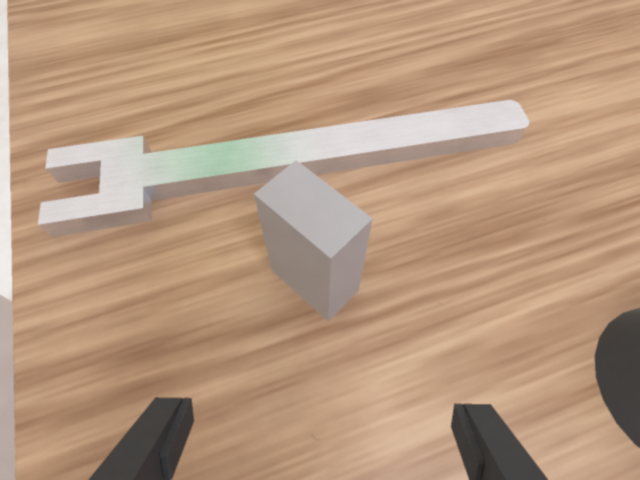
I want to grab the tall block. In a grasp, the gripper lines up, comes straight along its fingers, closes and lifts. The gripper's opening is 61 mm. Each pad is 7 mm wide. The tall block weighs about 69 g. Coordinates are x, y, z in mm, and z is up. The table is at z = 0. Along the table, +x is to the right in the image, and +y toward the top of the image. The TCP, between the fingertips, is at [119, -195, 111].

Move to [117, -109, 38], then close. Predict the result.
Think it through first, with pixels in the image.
Open fingertips: [251, 239] and [380, 241]
Their height above the table: 38 mm
Way in: clear.
The fingers overlap it by 38 mm from their tips.
Width at the pads: 47 mm
Once gripped, the pads press on it head-on.
Weight: about 69 g
Center of mass: [313, 248]
The pads can hold that.
Answer: It's held firmly, and lifts cleanly.

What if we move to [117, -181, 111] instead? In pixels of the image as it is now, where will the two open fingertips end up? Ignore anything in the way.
[193, 349] and [435, 353]

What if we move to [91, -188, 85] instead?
[125, 396] and [330, 401]
